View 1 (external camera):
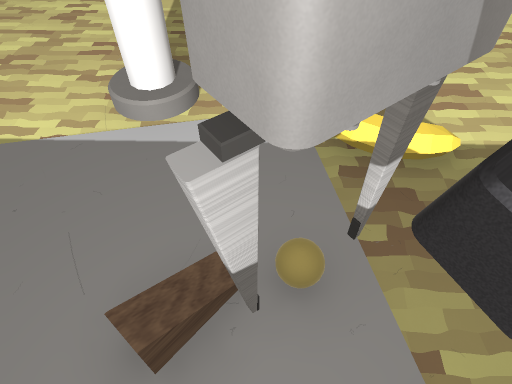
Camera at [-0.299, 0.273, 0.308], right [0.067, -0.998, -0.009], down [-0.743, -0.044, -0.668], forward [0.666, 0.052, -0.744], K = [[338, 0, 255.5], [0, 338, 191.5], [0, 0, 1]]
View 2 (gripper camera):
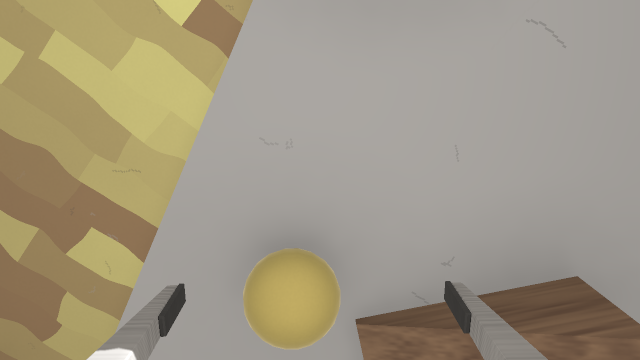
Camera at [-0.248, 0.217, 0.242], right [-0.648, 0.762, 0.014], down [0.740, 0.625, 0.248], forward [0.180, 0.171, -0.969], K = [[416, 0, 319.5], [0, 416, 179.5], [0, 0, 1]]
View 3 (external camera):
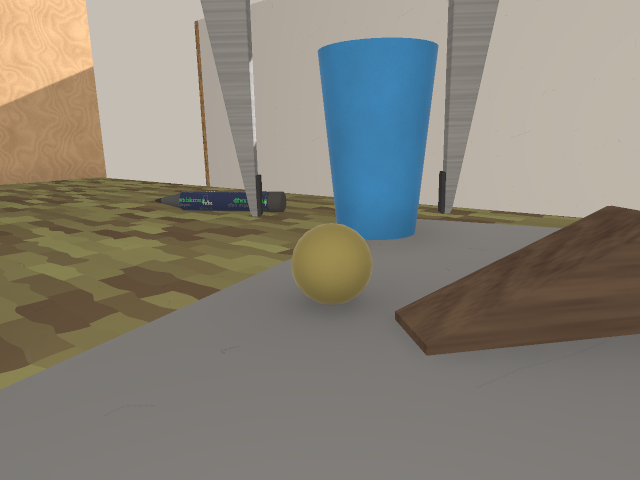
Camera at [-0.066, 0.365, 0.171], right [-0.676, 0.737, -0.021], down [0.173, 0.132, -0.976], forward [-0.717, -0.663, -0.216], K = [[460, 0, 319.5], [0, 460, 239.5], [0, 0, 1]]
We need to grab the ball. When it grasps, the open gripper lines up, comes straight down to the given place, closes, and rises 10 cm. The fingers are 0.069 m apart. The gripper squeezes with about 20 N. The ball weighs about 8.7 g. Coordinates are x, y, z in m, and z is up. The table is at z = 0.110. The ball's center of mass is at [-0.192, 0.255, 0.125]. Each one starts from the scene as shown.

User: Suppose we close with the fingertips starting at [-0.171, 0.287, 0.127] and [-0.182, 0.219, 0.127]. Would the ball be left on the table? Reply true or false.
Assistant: true

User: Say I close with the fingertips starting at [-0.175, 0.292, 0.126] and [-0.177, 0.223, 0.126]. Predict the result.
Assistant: A finger catches its edge, and pushes it aside.

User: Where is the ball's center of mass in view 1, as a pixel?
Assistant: [299, 262]
